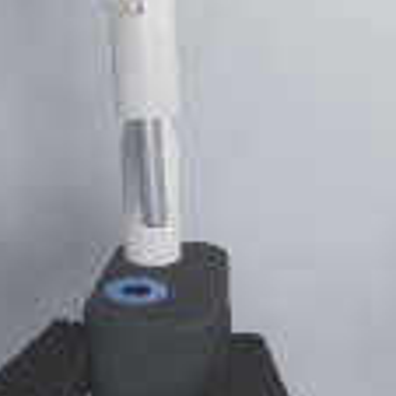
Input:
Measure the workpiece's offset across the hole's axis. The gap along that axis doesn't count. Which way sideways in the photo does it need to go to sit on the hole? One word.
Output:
left
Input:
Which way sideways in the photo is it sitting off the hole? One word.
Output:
right
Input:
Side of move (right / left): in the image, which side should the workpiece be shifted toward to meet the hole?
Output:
Left
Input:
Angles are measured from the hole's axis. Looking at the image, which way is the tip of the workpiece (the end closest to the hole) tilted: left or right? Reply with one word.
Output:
right
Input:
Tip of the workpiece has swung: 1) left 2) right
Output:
2
